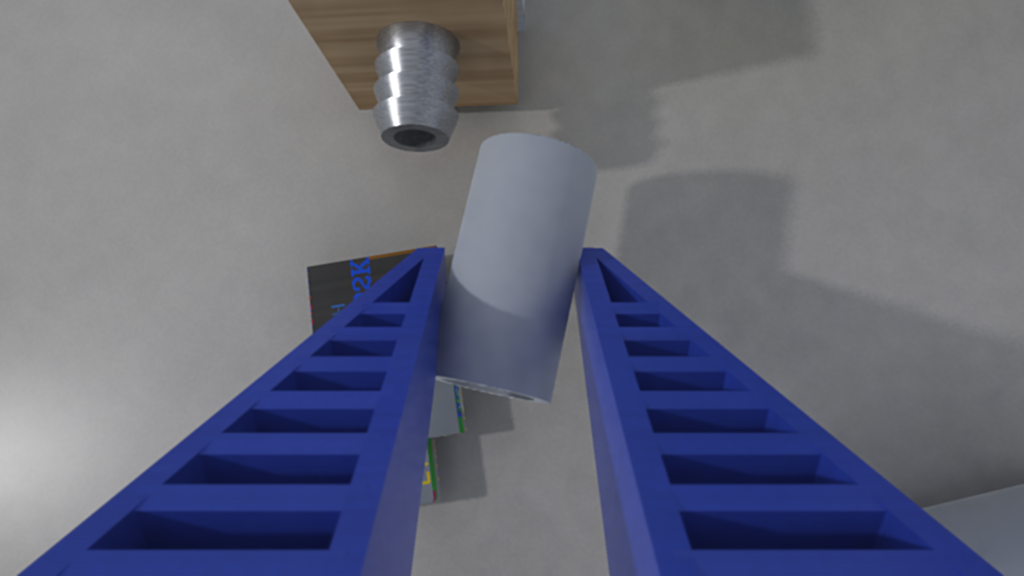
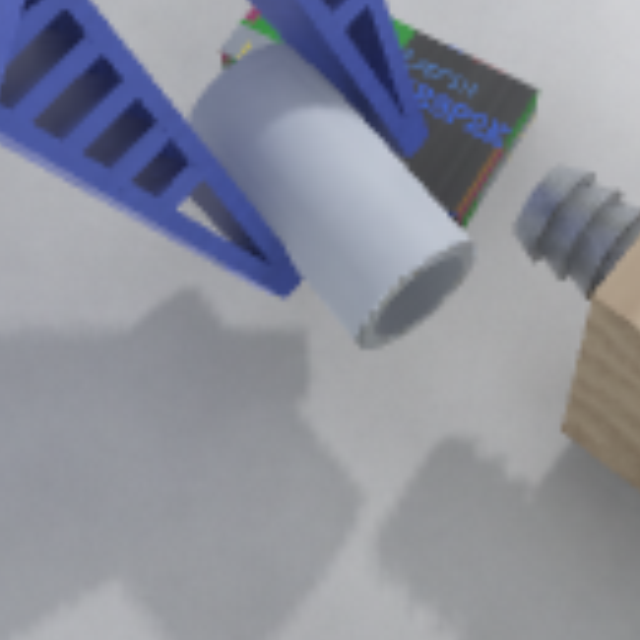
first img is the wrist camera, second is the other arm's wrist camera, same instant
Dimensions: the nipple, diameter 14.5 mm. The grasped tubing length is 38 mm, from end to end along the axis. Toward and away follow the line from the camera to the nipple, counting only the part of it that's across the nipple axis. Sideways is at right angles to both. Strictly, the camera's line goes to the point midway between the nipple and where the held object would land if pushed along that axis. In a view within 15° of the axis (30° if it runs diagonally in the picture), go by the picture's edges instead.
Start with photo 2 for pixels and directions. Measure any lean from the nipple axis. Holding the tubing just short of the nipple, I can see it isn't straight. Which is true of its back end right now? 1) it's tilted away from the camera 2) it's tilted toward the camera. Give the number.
1
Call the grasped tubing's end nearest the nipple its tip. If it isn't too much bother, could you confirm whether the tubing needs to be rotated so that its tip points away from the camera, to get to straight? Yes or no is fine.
Yes
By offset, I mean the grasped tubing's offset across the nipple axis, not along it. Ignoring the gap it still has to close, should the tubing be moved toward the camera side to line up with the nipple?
No
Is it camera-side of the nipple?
Yes.
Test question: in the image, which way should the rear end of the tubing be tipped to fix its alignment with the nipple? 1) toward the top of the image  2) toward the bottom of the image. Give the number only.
2
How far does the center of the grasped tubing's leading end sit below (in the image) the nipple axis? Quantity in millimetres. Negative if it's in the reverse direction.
19.4
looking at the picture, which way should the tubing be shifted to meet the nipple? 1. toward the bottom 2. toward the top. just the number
2
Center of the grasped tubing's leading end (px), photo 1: (539, 160)
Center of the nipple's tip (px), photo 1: (415, 138)
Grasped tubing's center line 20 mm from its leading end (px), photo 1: (513, 275)
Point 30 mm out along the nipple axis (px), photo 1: (410, 316)
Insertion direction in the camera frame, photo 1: [0.00, -0.98, 0.20]
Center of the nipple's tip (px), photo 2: (538, 200)
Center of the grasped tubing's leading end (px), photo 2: (419, 297)
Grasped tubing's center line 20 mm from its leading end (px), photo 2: (325, 187)
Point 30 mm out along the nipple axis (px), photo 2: (366, 79)
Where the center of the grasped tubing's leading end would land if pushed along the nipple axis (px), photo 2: (443, 315)
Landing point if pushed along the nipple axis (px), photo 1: (538, 137)
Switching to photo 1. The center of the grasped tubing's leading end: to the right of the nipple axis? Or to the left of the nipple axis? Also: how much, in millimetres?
Right, 20.5 mm
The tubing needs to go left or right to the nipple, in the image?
Left
